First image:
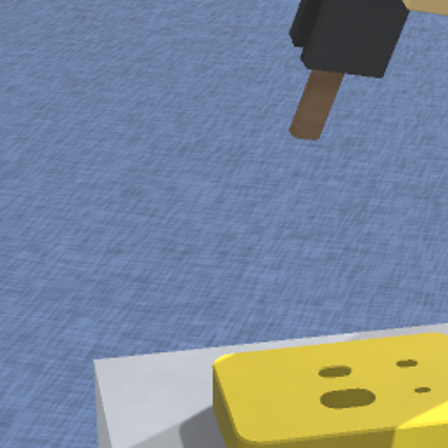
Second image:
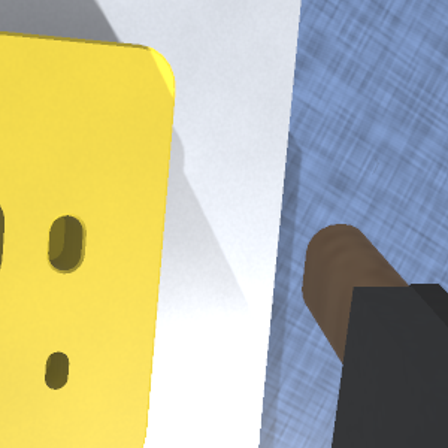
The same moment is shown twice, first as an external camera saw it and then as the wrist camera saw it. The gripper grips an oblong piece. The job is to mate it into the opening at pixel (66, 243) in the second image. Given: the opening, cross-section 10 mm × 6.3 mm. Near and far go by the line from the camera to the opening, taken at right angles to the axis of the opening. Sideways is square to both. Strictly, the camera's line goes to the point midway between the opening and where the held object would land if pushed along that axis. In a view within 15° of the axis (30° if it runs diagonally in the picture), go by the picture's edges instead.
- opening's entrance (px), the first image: (334,371)
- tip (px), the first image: (304,134)
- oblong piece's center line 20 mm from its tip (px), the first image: (326,76)
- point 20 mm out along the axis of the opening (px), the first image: (335,313)
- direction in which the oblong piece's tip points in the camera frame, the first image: [-0.32, 0.79, 0.52]
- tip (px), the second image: (334,269)
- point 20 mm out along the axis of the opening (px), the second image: (106,263)
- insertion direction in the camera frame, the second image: [-0.28, -0.11, 0.95]
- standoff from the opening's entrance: 78.3 mm
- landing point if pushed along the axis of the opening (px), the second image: (70,189)
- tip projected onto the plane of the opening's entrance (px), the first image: (303,374)

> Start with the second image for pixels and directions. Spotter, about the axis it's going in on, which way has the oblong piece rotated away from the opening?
Counterclockwise

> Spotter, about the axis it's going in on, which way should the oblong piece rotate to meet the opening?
Clockwise

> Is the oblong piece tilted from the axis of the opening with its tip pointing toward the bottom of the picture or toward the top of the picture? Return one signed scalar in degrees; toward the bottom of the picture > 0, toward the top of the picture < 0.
-19.1

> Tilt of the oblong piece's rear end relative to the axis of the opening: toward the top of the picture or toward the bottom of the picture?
down

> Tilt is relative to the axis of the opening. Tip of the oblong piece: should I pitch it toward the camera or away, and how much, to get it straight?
Toward, 9.4°

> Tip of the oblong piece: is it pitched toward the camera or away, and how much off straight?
Away, 9.4°

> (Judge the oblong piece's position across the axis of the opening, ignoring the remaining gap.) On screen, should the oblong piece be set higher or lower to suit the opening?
lower

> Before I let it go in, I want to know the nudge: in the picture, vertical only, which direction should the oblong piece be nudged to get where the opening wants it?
Down

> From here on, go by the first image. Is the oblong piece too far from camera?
No

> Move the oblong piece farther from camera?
Yes

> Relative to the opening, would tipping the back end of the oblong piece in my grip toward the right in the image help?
No

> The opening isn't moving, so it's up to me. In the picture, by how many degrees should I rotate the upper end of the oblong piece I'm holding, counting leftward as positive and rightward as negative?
18.2°
